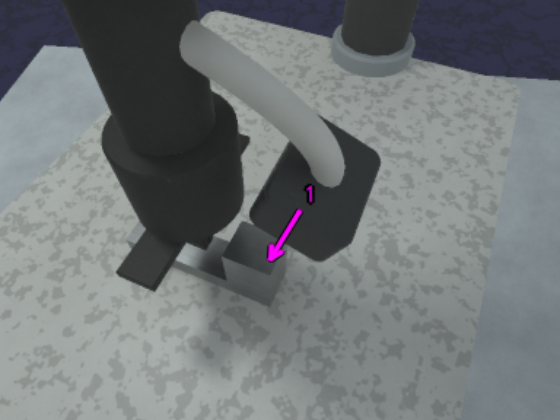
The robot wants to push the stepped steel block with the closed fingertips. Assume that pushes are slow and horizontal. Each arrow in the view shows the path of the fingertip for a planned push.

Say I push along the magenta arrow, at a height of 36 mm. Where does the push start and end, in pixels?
From (299, 211) to (270, 258)

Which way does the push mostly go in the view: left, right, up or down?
down

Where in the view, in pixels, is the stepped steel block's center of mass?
(223, 257)

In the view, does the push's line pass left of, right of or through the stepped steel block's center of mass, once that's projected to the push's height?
Right of it

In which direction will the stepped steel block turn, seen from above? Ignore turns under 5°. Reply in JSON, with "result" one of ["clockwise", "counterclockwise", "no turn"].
{"result": "clockwise"}
